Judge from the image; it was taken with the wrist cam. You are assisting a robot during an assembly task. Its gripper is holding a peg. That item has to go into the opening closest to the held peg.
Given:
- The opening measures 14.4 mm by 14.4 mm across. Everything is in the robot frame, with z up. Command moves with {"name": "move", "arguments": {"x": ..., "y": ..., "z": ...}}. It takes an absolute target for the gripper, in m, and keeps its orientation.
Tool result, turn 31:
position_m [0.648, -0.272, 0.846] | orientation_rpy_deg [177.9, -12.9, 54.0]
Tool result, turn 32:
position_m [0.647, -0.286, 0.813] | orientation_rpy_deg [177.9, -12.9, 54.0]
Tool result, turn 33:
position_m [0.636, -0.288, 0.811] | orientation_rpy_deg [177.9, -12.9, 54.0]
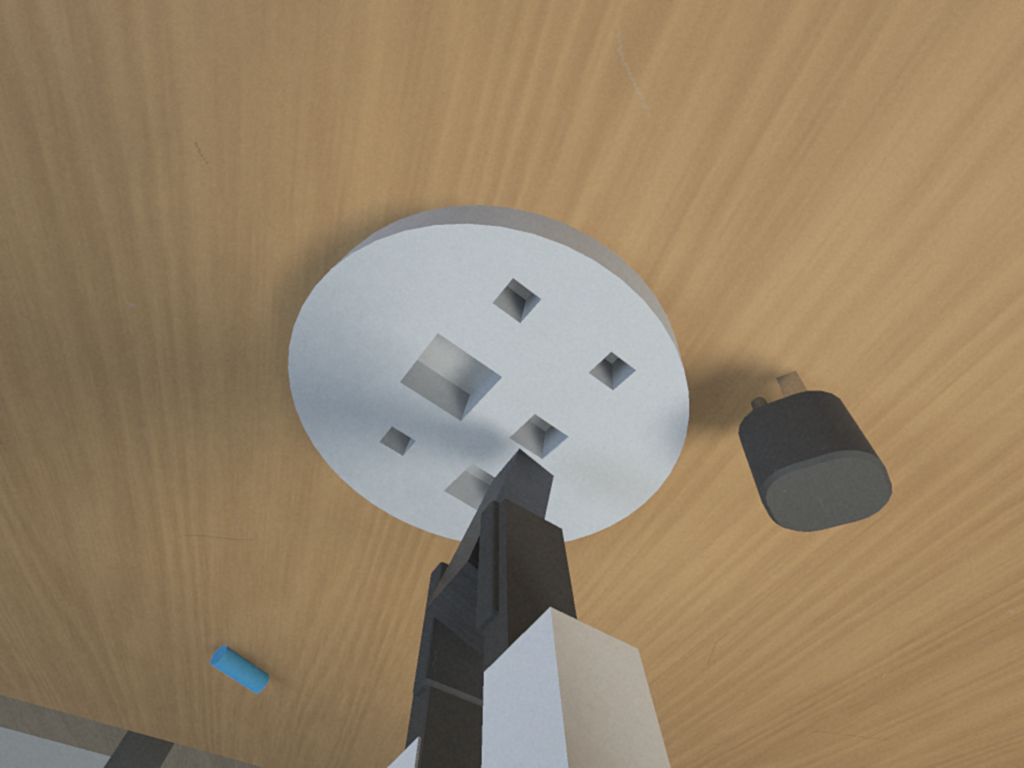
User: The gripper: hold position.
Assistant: {"name": "move", "arguments": {"x": 0.636, "y": -0.288, "z": 0.811}}
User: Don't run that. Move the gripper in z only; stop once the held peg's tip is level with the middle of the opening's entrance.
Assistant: {"name": "move", "arguments": {"x": 0.636, "y": -0.288, "z": 0.795}}
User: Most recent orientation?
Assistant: [177.9, -12.9, 54.0]
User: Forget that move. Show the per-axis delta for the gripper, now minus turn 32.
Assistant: [-0.011, -0.002, -0.002]
